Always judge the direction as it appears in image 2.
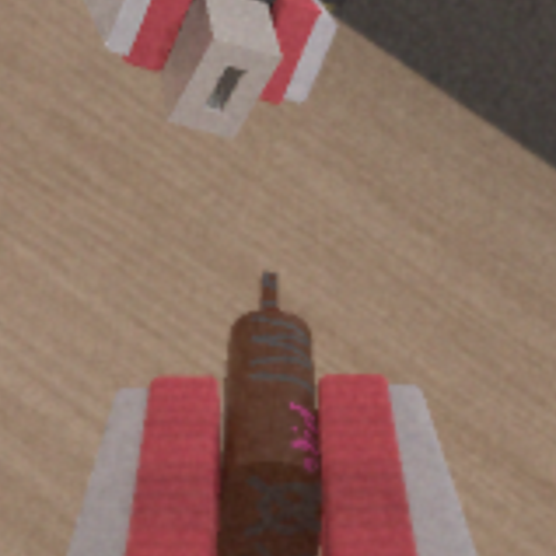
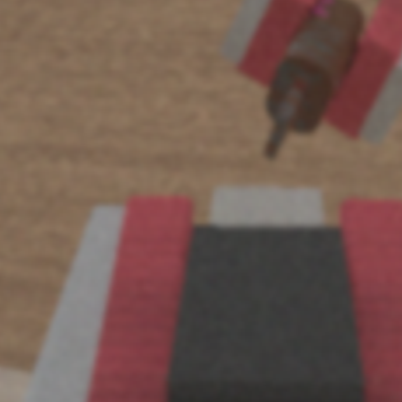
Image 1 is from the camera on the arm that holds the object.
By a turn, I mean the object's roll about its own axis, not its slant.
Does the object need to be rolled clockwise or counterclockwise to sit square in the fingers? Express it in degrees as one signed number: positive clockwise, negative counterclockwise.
6
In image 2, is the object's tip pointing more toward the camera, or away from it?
toward
